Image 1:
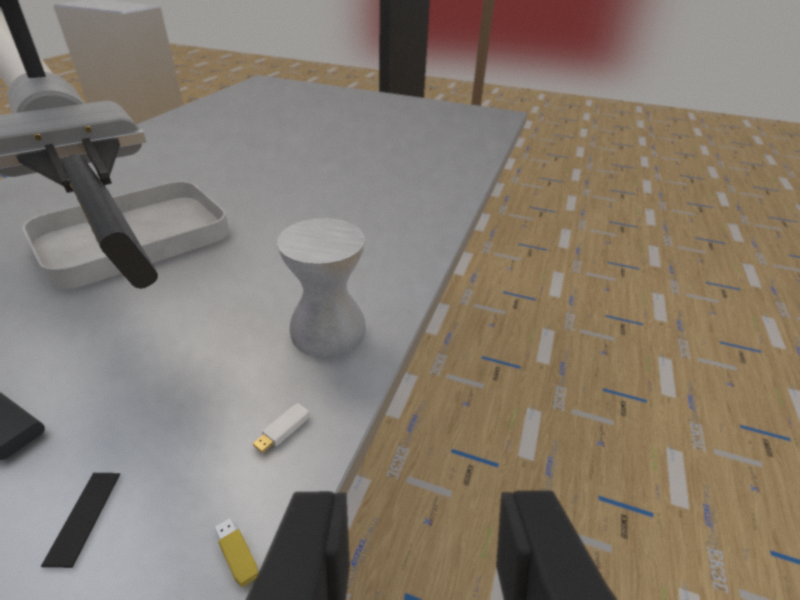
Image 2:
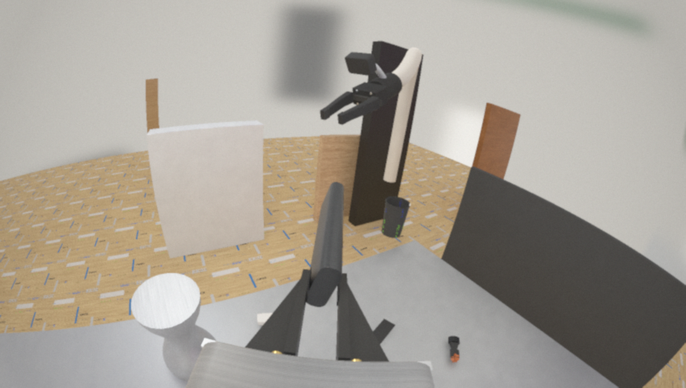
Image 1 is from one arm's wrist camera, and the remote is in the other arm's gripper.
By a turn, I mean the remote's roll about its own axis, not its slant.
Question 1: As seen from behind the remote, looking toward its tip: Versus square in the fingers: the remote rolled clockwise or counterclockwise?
Clockwise

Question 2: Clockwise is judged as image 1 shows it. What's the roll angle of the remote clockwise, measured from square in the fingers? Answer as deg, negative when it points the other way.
-17
